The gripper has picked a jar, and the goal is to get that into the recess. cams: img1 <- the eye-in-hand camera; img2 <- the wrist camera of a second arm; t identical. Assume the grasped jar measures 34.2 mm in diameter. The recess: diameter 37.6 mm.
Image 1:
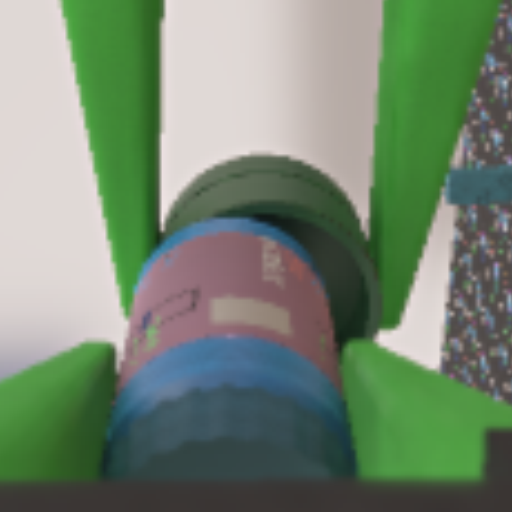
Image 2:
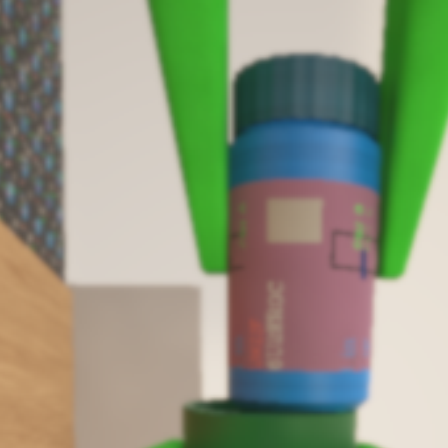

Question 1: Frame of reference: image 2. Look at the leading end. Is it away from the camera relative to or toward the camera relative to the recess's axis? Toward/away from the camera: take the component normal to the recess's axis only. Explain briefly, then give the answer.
Image 2: leading end at [298, 404], recess at [270, 404]
Image 1: leading end at [230, 303], recess at [266, 312]
Let g be the gap along the axis, d the offset away from image 2's camera, and s the offset to the right in image 2
s ≈ 6.6 mm
In image 2 it looks 0.1 mm out along the axis: 0.99 g + 0.1 d = 0.1
In image 1 it looks -2.1 mm out along the axis: 0.42 g + 0.9 d - 0.13 s = -2.1
Solving: g = 0.3 mm, d = -1.5 mm
=> Toward
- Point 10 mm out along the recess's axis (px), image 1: [268, 336]
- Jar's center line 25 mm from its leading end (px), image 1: [230, 369]
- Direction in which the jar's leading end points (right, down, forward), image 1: [-0.04, -0.44, 0.90]
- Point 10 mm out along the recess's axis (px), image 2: [271, 363]
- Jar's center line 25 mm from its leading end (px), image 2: [300, 298]
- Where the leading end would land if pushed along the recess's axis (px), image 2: [298, 406]
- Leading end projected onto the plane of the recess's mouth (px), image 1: [230, 302]
